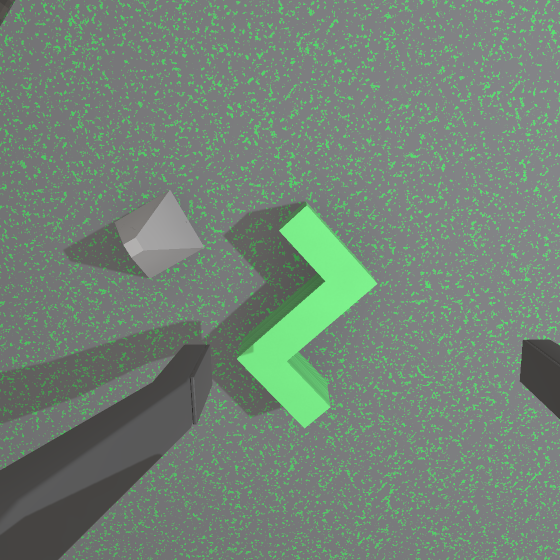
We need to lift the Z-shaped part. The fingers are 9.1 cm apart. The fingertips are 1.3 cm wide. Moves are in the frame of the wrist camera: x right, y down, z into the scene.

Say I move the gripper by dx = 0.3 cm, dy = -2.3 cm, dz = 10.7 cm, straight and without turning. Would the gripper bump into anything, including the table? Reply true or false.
false
